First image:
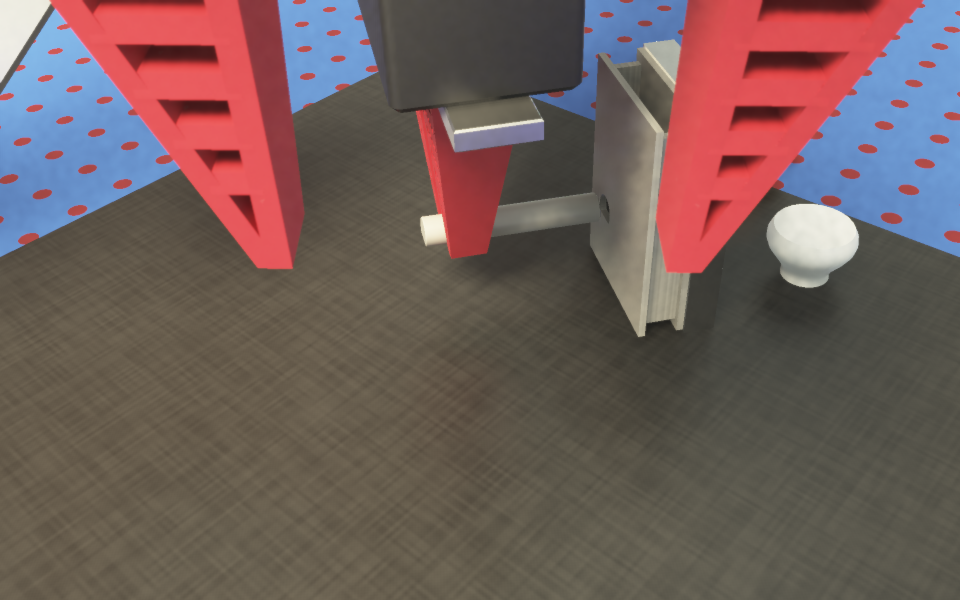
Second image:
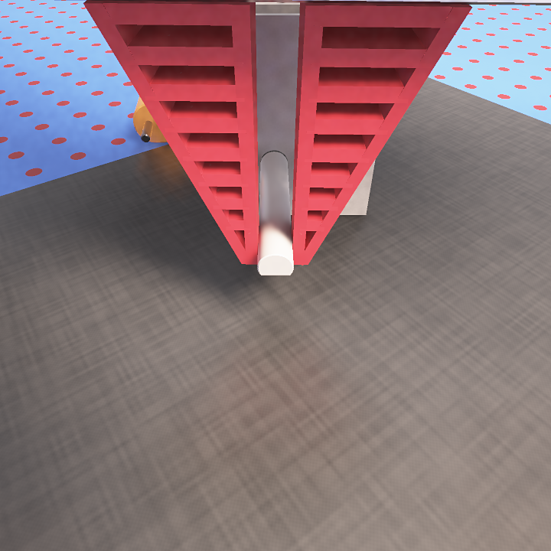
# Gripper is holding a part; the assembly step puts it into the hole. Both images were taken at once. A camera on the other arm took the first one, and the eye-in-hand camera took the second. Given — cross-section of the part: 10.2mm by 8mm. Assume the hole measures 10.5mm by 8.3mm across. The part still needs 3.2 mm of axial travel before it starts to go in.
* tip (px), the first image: [595, 207]
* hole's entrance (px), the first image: [604, 209]
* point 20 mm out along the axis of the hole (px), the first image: [547, 218]
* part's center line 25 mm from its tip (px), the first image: [524, 217]
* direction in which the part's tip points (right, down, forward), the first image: [0.97, -0.15, 0.16]
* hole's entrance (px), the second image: [274, 162]
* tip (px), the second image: [274, 163]
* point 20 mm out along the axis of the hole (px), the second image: [273, 191]
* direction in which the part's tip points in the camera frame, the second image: [-0.01, -0.68, 0.74]
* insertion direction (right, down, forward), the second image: [0.01, -0.69, 0.72]
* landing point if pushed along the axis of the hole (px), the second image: [274, 159]
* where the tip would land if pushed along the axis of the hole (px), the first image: [605, 205]

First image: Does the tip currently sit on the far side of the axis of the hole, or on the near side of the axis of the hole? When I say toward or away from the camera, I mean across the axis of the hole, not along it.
near side

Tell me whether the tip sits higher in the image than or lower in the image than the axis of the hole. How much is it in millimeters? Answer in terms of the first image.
1.2 mm higher

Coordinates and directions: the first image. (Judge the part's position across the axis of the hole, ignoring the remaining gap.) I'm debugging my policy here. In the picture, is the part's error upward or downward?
Upward

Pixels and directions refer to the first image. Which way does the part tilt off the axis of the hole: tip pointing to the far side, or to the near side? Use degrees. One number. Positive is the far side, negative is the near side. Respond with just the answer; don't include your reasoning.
1

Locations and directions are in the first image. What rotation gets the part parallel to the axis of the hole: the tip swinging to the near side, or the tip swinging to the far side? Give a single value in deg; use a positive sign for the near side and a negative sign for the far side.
1
